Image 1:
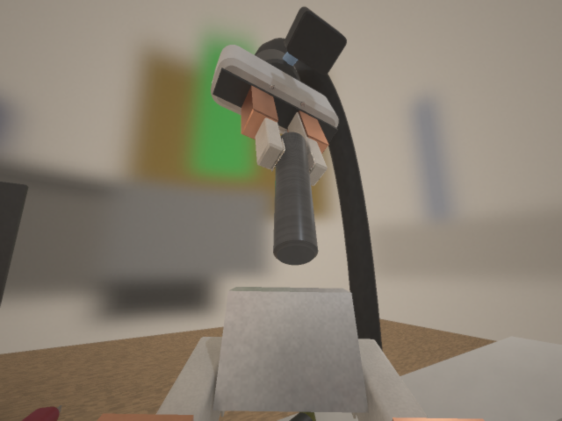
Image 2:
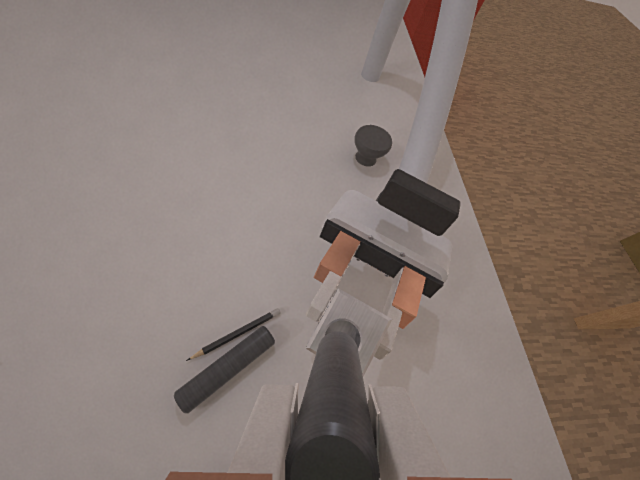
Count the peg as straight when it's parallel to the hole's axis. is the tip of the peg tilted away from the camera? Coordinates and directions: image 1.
no
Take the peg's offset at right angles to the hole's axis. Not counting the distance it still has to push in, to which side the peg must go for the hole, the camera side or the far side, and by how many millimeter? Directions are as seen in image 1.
To the camera side, 5.0 mm.
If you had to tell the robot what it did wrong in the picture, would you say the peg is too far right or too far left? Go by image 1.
I'd say it's too far right.
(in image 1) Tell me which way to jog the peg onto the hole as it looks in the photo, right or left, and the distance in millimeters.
Left, 1.9 millimeters
